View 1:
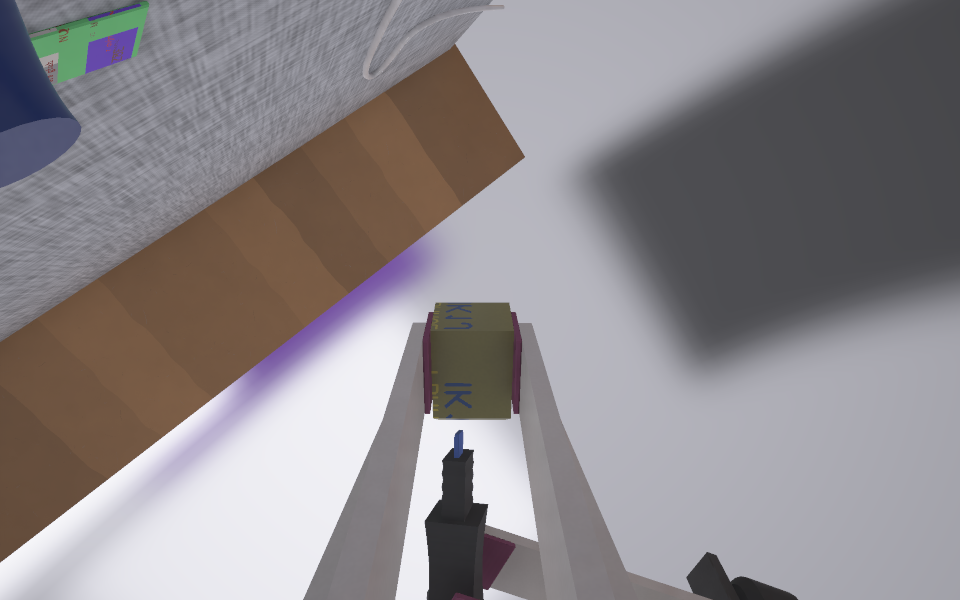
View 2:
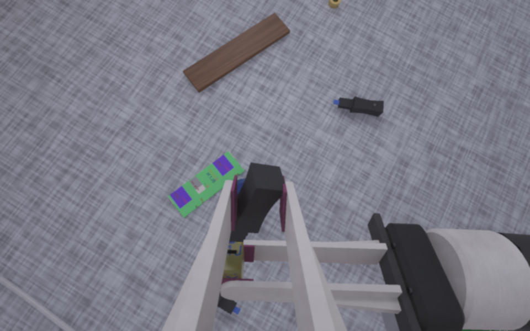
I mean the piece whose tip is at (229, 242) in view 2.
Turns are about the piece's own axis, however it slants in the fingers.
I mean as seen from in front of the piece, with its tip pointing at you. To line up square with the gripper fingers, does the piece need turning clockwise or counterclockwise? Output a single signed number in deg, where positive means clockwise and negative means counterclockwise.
-12
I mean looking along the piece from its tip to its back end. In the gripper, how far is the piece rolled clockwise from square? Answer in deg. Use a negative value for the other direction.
12
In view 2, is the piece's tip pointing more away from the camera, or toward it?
away
